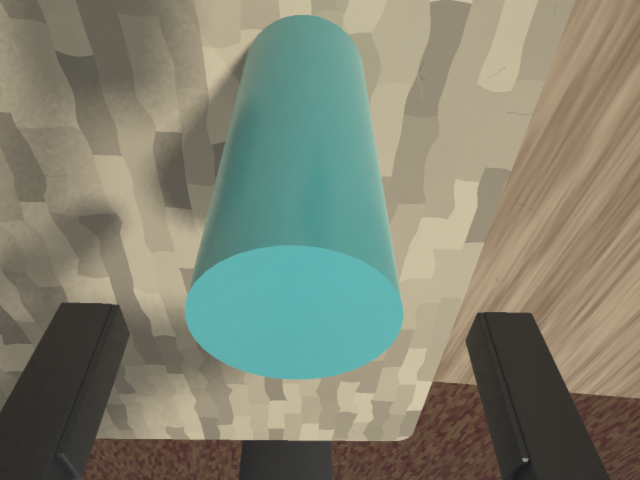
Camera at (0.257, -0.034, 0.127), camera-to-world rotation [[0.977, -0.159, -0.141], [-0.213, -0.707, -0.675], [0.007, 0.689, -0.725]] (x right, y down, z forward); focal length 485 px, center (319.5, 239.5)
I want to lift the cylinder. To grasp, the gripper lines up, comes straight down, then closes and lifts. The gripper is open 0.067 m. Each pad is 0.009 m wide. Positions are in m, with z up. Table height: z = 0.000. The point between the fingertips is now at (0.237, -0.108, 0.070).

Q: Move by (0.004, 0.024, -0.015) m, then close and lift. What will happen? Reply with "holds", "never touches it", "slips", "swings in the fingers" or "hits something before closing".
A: holds

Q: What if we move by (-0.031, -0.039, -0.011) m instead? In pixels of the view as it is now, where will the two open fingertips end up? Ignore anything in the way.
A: (101, 387) and (348, 391)

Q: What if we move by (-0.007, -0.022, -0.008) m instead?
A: (152, 351) and (431, 356)

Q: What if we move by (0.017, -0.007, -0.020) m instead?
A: (232, 258) and (524, 265)

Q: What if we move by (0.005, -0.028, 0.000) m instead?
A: (204, 388) and (493, 392)
